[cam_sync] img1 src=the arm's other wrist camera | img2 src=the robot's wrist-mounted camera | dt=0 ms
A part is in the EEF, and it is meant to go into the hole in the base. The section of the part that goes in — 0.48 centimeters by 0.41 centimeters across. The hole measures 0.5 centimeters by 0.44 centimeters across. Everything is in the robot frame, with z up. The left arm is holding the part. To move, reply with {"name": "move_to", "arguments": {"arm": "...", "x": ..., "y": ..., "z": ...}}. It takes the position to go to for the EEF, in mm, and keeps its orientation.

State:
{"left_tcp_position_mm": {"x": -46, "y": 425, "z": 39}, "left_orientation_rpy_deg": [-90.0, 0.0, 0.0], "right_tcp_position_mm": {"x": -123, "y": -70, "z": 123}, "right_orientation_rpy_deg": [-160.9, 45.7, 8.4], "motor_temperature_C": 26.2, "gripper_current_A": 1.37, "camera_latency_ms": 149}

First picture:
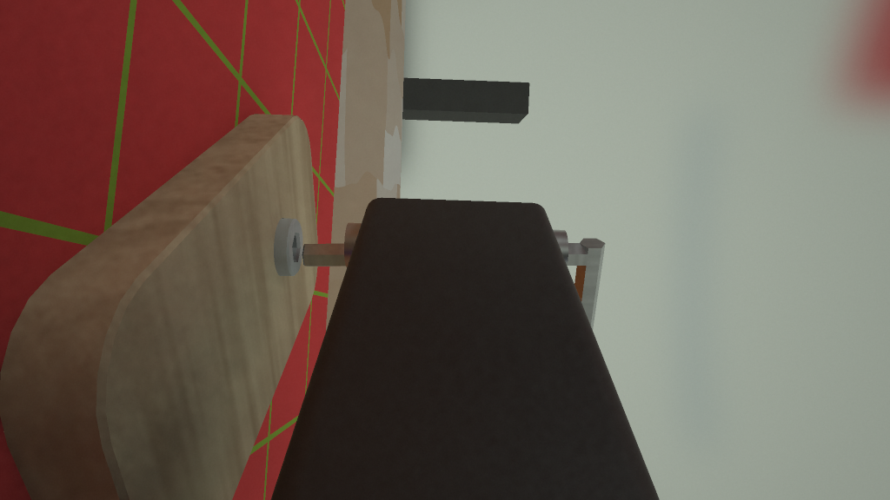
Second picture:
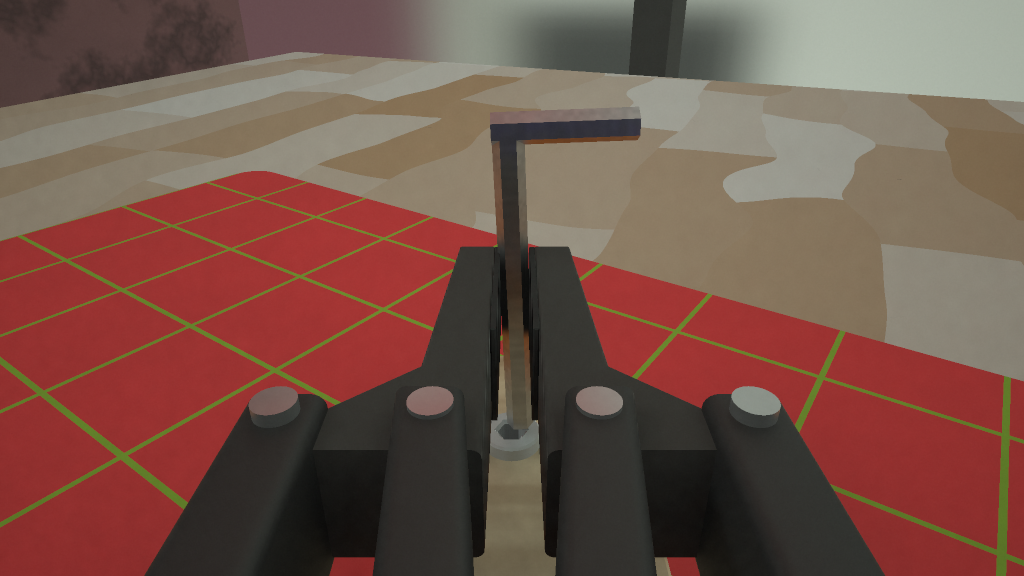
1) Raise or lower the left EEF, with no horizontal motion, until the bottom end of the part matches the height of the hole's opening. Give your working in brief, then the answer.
Now at {"x": -46, "y": 425, "z": 39}
Move by {"x": 0, "y": 0, "z": -1}
x: -46 + 0 = -46
y: 425 + 0 = 425
z: 39 - 1 = 38
=> {"name": "move_to", "arguments": {"arm": "left", "x": -46, "y": 425, "z": 38}}

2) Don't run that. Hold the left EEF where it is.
{"name": "move_to", "arguments": {"arm": "left", "x": -46, "y": 425, "z": 39}}
